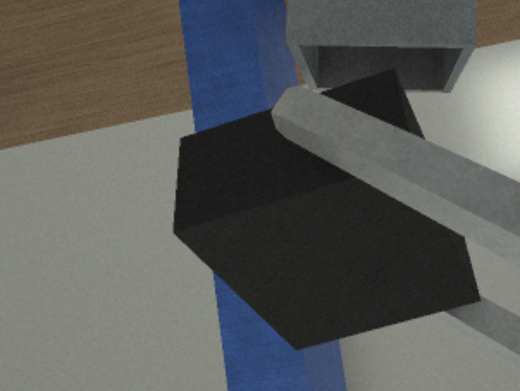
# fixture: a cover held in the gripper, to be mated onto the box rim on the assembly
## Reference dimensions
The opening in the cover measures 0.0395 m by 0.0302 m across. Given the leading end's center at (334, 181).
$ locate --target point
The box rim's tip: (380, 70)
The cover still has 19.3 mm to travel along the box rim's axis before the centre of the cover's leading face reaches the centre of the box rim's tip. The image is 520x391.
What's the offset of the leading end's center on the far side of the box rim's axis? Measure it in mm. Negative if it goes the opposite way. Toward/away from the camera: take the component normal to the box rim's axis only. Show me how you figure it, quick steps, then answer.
Leading end at (334, 181), box rim at (380, 70)
Gap along the axis ≈ 19.3 mm
Pushed straight on, it lands at (338, 70)
Its miss has a component of 0.4 px farther from the camera
Scale that way ≈ 1.26 px/mm
Offset = 0.4 / 1.26 = 0.3 mm
=> 0.3
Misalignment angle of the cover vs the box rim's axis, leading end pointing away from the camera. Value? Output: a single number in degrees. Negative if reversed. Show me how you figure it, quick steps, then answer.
If it were straight, the cover would be seen about 87° from end-on
It's seen about 54° from end-on
Its back end leans 87 - 54 = 33° closer to the camera, so its leading end points farther from the camera
=> 33
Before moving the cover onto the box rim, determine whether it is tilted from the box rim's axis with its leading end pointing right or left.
Left
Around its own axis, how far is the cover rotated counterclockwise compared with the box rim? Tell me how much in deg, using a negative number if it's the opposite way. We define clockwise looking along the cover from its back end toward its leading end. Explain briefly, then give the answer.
Across its leading end, its midline runs from (242, 209) to (431, 152)
Matched to the box rim, that would run from (234, 194) to (434, 168)
So it's rolled about 15° counterclockwise
=> 15
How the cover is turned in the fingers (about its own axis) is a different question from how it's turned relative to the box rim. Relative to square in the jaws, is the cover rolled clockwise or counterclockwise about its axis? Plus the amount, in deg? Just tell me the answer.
Counterclockwise, 15°
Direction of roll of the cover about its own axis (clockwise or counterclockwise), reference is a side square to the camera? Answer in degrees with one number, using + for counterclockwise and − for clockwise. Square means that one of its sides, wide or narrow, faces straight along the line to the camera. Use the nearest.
16
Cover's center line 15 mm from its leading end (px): (344, 260)
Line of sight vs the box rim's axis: 77°
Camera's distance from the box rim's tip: 12.0 cm
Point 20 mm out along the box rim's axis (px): (378, 186)
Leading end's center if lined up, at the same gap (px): (378, 182)
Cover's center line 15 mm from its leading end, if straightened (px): (331, 273)
